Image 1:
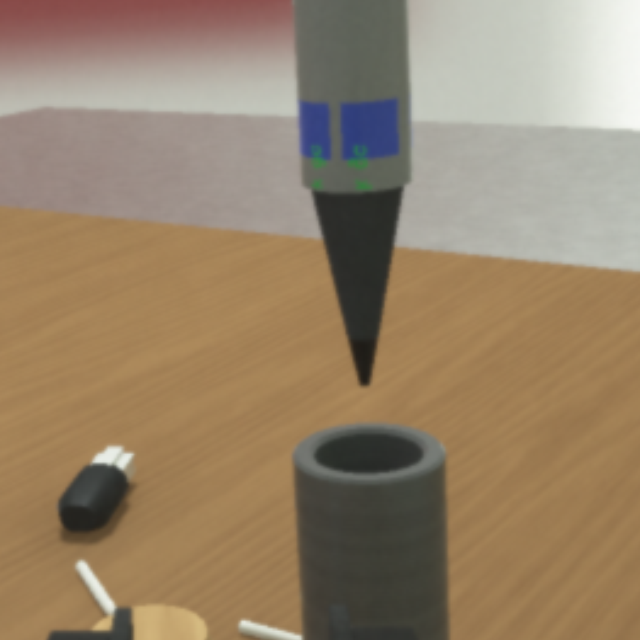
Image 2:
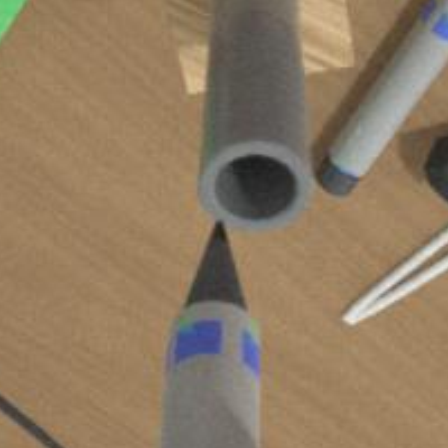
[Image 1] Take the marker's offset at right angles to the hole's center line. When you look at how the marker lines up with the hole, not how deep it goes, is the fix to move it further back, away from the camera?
Yes
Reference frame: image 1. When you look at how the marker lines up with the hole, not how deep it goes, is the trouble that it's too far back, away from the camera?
No
